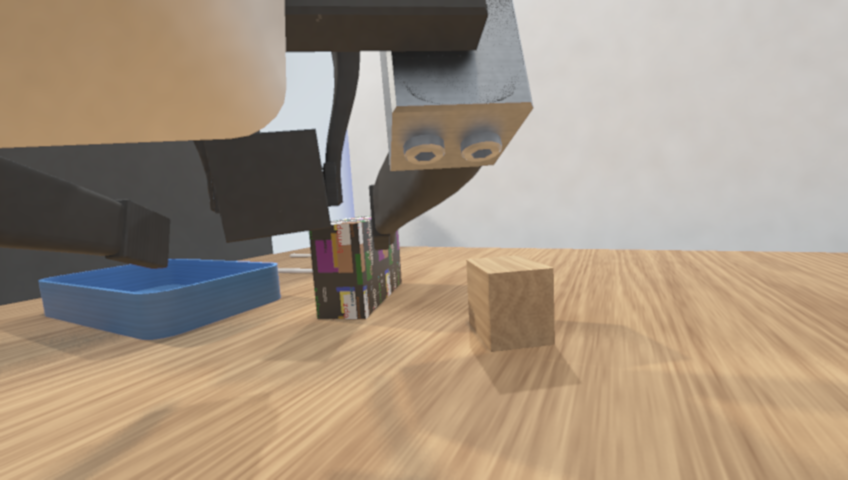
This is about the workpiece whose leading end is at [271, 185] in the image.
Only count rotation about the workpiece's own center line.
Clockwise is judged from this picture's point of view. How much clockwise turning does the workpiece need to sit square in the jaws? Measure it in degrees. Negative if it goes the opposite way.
4
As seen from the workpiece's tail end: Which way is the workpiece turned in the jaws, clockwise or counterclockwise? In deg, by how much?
clockwise, 4 degrees
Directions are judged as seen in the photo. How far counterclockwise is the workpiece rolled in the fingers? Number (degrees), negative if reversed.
4
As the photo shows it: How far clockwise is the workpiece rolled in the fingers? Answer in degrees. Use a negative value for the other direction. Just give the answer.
-4
